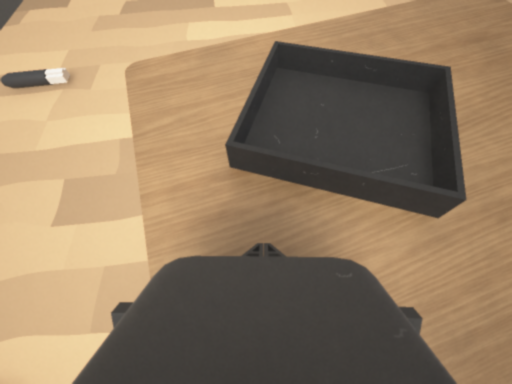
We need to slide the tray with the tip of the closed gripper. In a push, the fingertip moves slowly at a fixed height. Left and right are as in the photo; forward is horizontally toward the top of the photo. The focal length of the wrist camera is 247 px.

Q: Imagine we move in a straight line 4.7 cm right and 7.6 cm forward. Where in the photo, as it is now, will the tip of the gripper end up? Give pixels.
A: (327, 141)

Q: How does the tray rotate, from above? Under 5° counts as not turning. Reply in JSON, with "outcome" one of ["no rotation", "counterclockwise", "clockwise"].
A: {"outcome": "no rotation"}
